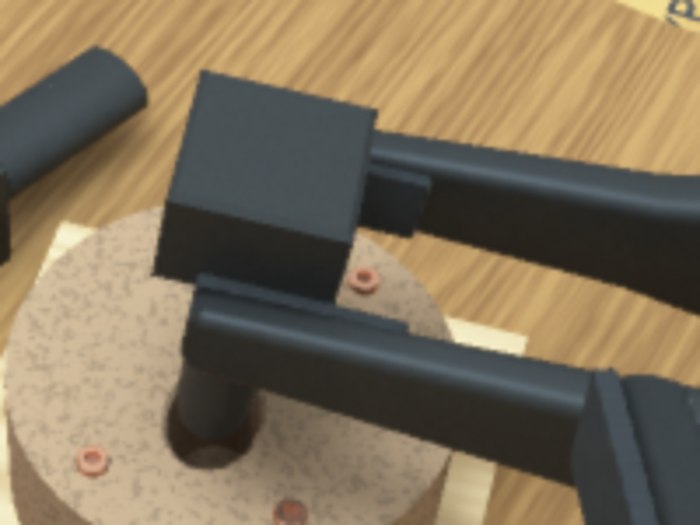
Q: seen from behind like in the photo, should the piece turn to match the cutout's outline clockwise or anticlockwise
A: clockwise
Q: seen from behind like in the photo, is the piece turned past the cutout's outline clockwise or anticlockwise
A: anticlockwise
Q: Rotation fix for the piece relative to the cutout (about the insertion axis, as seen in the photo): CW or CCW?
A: CW
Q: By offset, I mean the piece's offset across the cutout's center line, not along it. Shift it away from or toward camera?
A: Toward
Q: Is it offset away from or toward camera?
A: Away
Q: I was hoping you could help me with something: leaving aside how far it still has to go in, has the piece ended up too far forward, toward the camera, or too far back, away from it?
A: back
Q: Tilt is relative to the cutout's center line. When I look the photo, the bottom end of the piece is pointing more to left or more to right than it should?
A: left
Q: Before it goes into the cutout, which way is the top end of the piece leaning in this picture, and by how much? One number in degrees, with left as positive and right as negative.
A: -6°
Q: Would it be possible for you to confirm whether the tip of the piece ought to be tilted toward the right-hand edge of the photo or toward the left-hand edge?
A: It ought to be tilted toward the right-hand edge.
